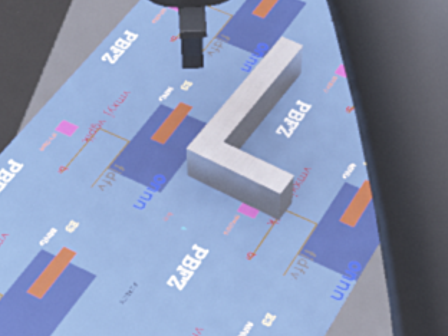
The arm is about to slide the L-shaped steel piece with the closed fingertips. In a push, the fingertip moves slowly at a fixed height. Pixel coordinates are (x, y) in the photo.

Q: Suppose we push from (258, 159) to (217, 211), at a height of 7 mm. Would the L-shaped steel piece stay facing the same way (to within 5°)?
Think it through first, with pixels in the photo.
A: In the photo, it goes mostly down.
The center of mass is at (248, 130). Projected to the push's height, it's at (247, 137).
The push's line passes right of the center of mass.
Pushing down, right of the center of mass, turns it clockwise.
Answer: No
